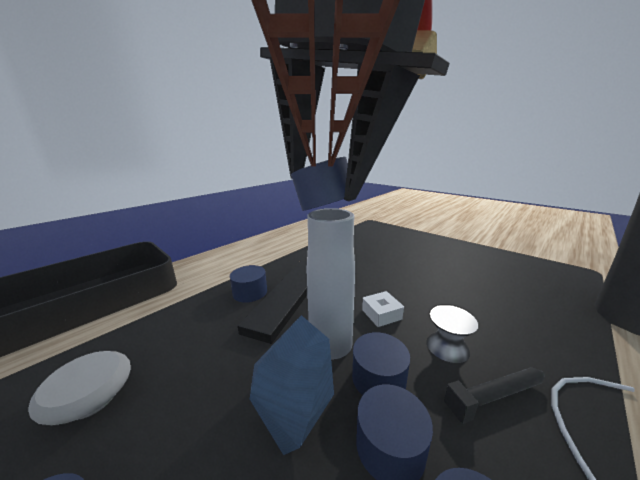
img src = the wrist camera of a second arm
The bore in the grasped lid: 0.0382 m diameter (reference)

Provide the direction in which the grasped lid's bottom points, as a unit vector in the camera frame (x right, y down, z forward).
[0.29, 0.94, 0.15]
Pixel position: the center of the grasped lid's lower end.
(329,202)
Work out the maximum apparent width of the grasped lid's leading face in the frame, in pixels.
57 px
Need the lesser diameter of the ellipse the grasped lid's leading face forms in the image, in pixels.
2 px
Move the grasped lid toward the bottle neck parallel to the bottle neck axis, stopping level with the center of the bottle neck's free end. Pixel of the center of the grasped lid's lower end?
(329,214)
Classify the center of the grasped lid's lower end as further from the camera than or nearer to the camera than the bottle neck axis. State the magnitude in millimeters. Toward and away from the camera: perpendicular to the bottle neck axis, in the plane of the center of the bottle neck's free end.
Hard to tell from this view: somewhere between 6 mm nearer and 5 mm further. I'd look again from closer, or from another side.
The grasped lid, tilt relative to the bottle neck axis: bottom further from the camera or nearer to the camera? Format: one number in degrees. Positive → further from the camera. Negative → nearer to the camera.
-12
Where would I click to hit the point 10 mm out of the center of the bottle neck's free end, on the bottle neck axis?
(330,201)
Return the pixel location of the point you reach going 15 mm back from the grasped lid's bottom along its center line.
(323,183)
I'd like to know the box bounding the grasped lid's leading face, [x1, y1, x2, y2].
[302, 194, 356, 211]
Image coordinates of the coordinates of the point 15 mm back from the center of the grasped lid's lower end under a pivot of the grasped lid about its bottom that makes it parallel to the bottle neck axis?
(329,182)
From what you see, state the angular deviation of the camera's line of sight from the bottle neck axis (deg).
73 degrees
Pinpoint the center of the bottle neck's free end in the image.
(330,214)
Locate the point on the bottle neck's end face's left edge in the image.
(308,214)
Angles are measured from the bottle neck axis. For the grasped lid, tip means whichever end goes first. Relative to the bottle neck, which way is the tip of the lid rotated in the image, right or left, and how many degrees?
Right, 16 degrees
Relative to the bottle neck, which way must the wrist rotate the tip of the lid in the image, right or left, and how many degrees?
Left, 16 degrees
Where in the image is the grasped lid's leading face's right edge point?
(356,194)
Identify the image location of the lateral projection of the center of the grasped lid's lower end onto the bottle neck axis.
(330,202)
